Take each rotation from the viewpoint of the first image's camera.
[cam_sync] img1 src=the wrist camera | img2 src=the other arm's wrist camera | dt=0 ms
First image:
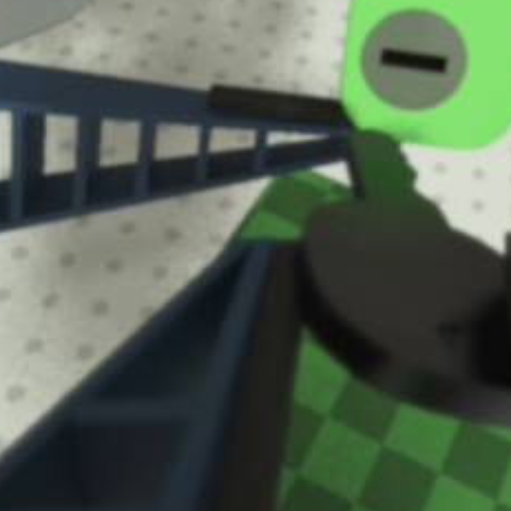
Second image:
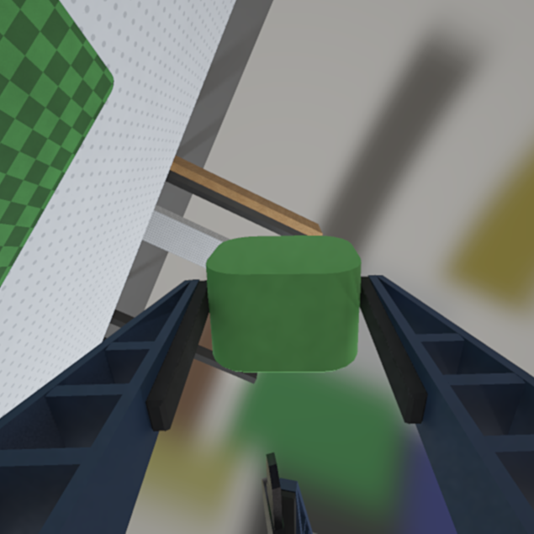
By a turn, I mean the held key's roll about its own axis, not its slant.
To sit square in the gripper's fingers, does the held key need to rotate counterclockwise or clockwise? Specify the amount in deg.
counterclockwise, 26°
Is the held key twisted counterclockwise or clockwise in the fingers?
clockwise
